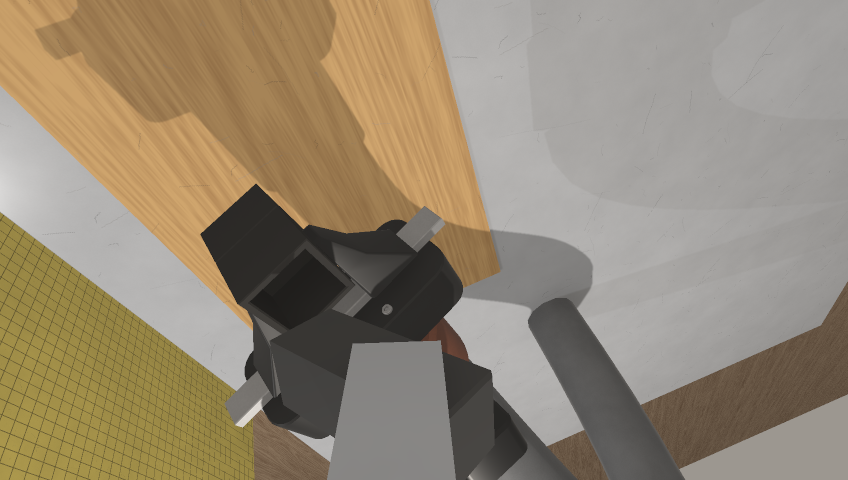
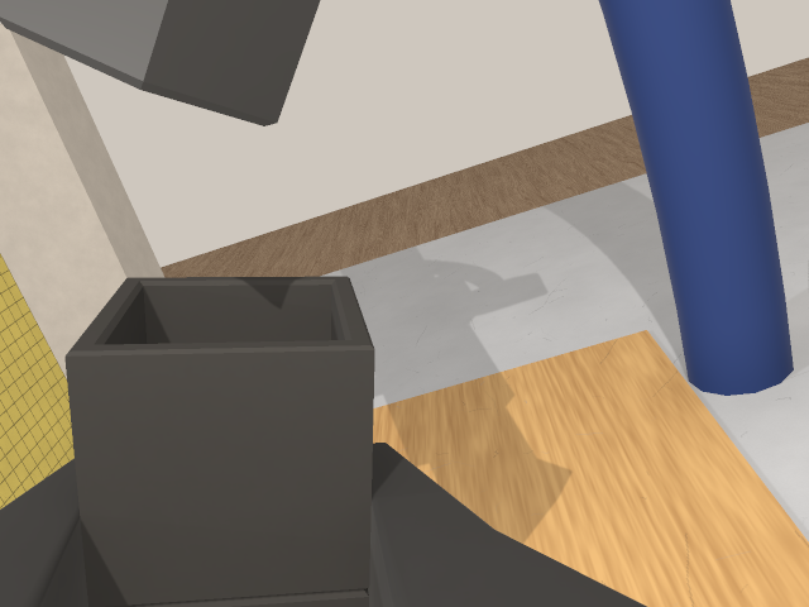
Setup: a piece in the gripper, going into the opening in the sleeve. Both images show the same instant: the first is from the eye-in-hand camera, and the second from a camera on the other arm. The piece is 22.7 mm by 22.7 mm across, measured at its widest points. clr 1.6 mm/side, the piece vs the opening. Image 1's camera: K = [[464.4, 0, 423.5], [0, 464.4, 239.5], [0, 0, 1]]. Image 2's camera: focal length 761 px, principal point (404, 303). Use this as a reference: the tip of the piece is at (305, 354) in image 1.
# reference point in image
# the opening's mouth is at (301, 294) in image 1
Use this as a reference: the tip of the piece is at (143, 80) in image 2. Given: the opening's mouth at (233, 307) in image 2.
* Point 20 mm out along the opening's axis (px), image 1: (324, 324)
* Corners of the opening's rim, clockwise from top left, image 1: (250, 302), (305, 249), (346, 287), (297, 335)
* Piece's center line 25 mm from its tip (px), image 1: (359, 381)
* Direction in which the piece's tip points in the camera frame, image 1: [-0.77, -0.16, 0.62]
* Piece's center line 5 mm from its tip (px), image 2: (156, 38)
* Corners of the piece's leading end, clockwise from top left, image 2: (5, 28), (145, 73), (264, 126), (140, 90)
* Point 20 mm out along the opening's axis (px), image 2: (228, 142)
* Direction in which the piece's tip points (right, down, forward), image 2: [-0.37, 0.91, 0.21]
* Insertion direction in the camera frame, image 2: [-0.03, 0.96, 0.27]
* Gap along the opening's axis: 27 mm
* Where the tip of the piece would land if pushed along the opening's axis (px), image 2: (156, 302)
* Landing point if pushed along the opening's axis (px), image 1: (277, 309)

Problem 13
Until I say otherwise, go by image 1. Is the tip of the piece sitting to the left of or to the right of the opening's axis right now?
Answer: Left

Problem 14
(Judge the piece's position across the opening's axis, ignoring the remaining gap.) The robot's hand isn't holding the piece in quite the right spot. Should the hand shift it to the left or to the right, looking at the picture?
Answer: It should shift it to the right.

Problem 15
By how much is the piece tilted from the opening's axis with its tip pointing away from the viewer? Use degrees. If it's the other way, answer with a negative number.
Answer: +4.6

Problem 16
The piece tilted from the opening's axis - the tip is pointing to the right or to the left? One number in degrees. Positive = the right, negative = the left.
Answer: -19.5

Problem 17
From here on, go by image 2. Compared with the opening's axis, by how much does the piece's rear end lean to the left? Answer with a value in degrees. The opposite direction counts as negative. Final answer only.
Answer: -19.9

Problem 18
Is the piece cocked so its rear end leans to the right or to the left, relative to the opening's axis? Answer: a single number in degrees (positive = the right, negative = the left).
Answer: +19.9
